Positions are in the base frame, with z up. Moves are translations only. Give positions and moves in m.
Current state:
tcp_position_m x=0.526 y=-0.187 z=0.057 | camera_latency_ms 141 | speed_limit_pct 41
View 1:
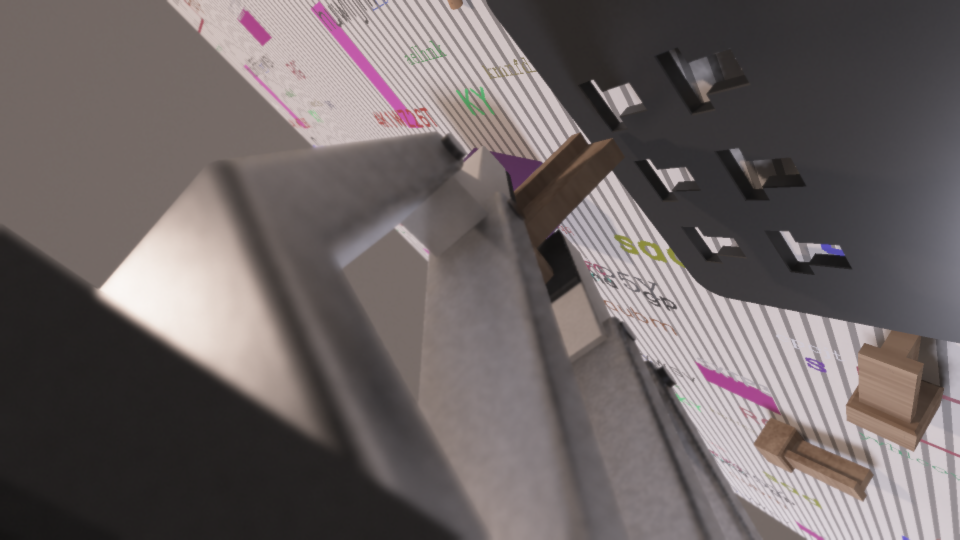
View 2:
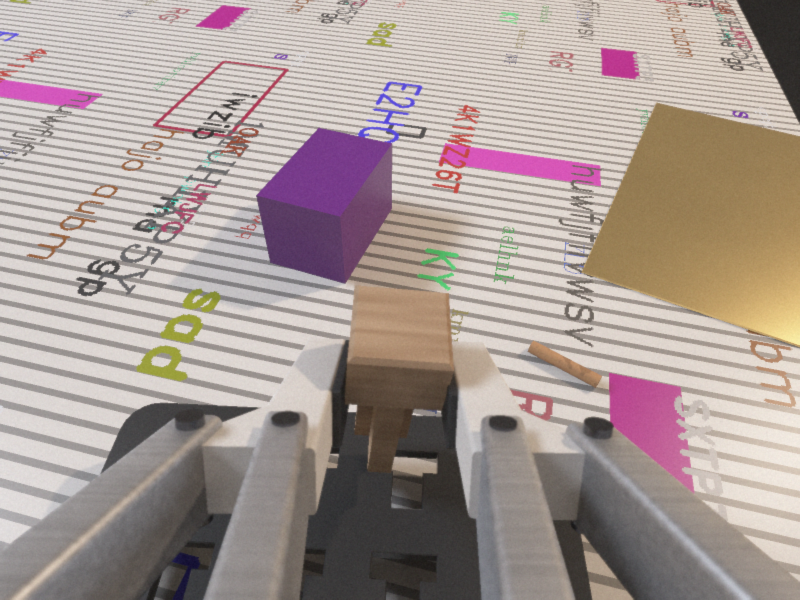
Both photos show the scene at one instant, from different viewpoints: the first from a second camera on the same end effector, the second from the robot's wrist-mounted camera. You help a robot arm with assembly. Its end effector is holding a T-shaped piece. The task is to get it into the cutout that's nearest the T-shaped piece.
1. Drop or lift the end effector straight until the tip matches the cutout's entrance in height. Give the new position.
x=0.526 y=-0.187 z=0.048
